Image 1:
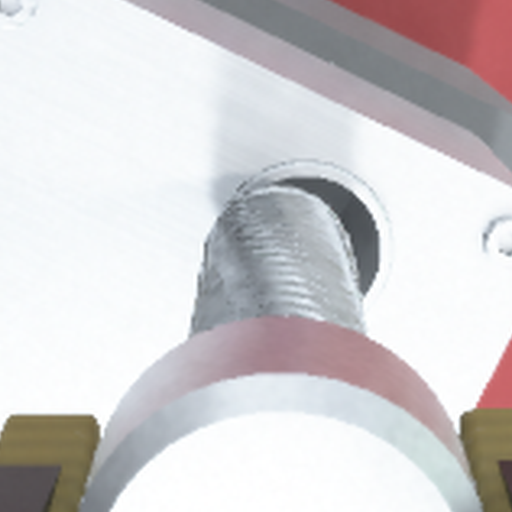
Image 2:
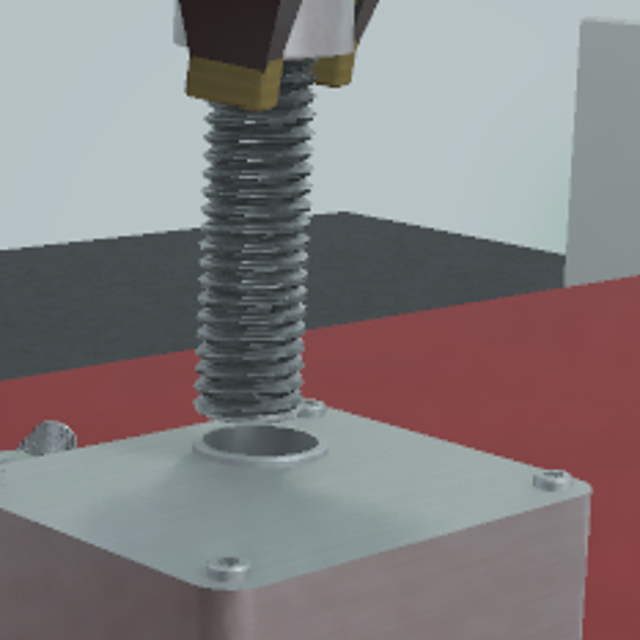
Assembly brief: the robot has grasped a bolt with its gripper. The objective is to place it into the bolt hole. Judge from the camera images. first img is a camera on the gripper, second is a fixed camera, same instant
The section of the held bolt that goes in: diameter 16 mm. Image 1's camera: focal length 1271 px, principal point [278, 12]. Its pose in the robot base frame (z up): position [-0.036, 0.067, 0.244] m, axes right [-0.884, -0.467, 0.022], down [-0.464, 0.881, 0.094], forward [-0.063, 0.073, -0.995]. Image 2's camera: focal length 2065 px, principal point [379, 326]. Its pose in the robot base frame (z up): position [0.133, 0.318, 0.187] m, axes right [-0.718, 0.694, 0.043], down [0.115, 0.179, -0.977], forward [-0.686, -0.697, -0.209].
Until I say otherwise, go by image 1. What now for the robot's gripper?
Move the bolt 3.0 mm right and 1.3 mm away from the camera. Then slide it straight in.
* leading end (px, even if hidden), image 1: [277, 256]
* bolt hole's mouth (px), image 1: [304, 251]
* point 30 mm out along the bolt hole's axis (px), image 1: [319, 348]
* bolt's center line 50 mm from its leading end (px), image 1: [279, 481]
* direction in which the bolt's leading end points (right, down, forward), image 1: [0.00, -0.11, 0.99]
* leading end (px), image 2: [247, 410]
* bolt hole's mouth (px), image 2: [260, 440]
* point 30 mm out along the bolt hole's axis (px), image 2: [267, 237]
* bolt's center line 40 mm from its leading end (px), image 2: [259, 134]
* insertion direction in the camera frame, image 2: [-0.04, 0.98, 0.21]
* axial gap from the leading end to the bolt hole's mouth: 5.1 mm
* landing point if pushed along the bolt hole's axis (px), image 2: [246, 444]
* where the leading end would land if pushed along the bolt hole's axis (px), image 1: [276, 242]

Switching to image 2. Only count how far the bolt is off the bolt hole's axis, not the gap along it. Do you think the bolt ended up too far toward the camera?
Yes

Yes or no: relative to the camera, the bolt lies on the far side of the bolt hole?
No
